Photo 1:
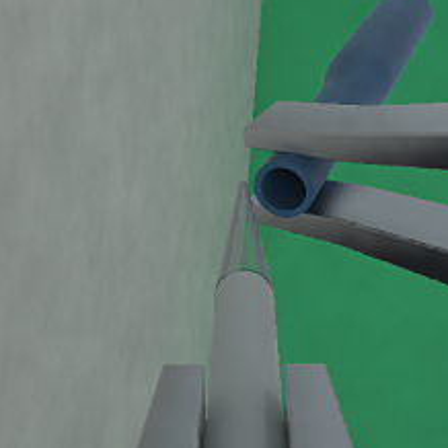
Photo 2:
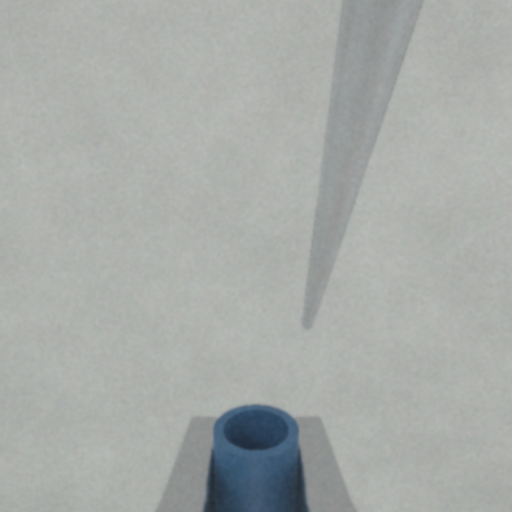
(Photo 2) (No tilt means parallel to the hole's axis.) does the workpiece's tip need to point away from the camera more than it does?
no
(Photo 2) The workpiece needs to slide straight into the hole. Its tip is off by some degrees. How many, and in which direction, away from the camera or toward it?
18 degrees, away from the camera.
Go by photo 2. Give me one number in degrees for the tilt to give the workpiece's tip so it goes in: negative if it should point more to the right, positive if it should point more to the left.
-7°
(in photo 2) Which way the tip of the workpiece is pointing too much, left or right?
It points too much to the left.
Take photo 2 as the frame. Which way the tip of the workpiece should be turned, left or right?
It should be turned to the right.
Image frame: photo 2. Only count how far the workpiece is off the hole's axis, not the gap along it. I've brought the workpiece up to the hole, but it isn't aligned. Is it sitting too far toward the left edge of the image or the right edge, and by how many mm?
The right edge, 8.0 mm
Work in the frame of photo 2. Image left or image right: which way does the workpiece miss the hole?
Image right
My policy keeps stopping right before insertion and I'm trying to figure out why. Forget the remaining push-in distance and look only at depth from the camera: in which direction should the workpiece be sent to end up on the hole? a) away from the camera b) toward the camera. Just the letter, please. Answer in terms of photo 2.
b
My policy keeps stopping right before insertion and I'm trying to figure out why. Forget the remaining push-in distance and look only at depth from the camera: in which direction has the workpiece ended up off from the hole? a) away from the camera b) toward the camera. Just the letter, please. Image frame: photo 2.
a
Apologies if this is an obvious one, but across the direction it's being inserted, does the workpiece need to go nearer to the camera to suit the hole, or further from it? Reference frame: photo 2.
nearer
